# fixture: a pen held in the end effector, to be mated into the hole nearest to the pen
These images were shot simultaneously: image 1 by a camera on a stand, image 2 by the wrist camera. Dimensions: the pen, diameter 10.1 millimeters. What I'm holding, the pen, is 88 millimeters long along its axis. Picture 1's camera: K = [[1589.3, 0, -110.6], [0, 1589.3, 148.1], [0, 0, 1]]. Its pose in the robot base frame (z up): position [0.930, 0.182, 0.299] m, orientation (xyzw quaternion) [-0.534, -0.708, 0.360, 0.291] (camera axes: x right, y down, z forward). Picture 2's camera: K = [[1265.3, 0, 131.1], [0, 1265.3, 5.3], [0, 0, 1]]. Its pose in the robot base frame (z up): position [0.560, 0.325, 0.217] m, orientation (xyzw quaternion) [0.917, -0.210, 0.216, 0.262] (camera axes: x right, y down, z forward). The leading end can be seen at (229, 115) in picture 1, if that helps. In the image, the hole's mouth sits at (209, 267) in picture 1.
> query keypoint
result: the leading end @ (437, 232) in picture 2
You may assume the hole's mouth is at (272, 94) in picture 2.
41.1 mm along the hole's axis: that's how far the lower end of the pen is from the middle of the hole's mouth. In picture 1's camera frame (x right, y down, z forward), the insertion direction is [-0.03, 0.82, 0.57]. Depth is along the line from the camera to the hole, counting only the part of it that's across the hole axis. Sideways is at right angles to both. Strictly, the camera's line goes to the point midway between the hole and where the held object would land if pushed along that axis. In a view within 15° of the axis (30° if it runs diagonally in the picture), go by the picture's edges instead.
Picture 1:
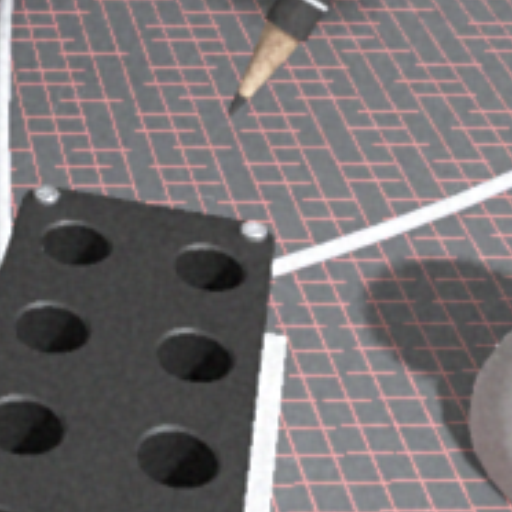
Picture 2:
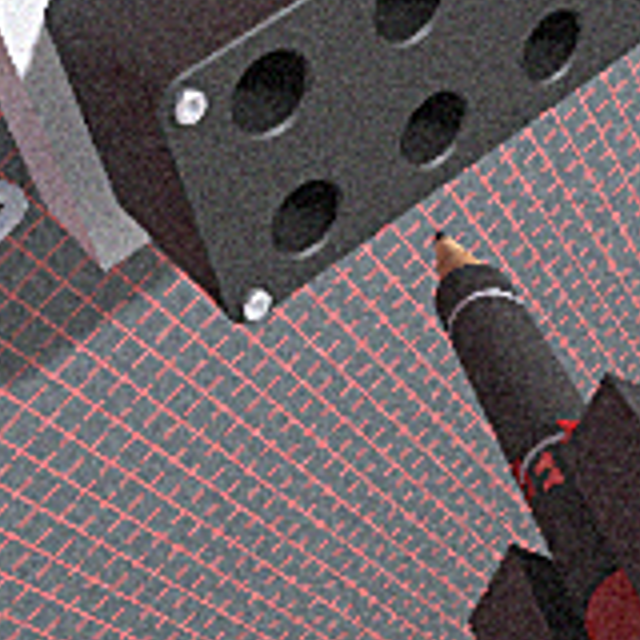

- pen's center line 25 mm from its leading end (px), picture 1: (293, 16)
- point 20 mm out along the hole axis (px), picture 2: (347, 151)
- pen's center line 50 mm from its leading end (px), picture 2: (539, 419)
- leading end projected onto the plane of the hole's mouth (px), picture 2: (269, 104)
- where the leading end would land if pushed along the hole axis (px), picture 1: (202, 263)

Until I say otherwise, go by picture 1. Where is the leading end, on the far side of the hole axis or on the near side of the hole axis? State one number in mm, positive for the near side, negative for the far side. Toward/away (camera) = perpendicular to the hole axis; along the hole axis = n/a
-0.9

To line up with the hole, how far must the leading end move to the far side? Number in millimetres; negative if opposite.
-0.9

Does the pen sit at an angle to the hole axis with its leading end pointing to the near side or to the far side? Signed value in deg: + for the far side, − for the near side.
-26

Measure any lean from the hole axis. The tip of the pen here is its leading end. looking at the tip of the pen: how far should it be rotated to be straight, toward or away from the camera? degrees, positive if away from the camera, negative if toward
+26°
